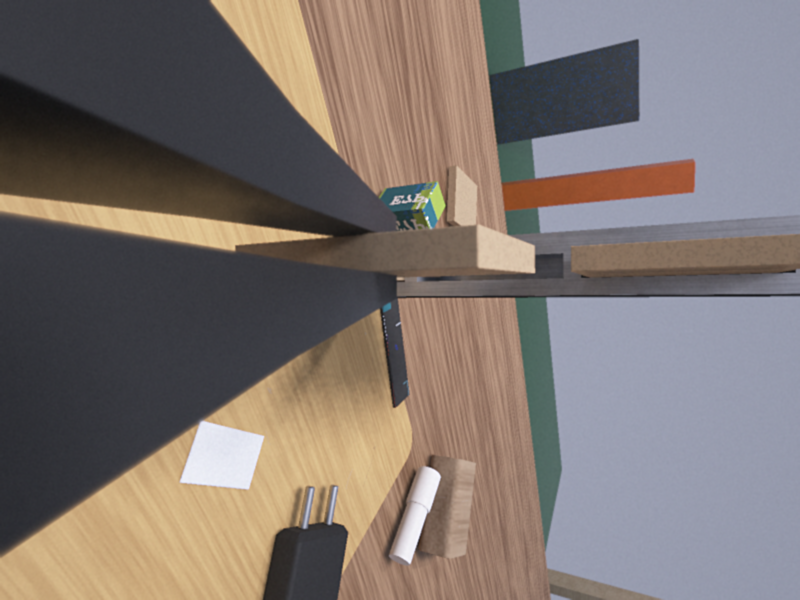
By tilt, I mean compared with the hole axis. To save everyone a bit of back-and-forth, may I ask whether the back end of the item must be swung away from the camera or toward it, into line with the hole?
Away
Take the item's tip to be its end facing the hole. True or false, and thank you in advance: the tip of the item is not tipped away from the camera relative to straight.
False
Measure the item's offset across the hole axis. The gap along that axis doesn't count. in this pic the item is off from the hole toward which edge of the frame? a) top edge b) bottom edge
b
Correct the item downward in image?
No
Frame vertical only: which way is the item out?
Toward the bottom
